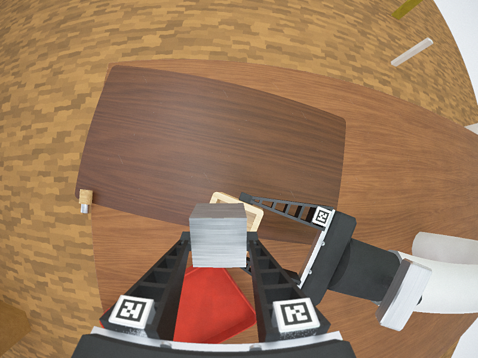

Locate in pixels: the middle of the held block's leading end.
(220, 224)
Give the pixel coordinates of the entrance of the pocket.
(229, 225)
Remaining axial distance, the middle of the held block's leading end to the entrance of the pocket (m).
Hard to tell when looking along the axis: roughly 0.019 to 0.042 m. A look from the side would help.
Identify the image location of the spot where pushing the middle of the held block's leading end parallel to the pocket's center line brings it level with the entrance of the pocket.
(226, 220)
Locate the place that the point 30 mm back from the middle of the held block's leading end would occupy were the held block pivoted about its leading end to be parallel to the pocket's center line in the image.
(213, 230)
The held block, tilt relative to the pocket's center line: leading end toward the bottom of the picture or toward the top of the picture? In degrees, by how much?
Up, 13°
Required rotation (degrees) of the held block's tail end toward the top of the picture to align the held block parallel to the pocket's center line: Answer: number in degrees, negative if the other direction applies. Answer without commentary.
+13
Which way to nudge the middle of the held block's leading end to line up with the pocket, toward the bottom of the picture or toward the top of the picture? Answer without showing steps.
Down
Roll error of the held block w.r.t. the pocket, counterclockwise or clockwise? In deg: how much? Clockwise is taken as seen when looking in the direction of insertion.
Counterclockwise, 21°
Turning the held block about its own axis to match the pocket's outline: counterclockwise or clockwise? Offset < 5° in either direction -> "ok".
Clockwise
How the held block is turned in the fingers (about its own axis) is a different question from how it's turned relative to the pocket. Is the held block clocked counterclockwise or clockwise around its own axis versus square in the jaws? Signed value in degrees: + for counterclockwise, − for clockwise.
0
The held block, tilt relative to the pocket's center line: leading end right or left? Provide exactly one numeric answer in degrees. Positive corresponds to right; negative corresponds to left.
-8
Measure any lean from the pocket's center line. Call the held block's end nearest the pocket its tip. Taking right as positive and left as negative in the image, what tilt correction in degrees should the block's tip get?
8°
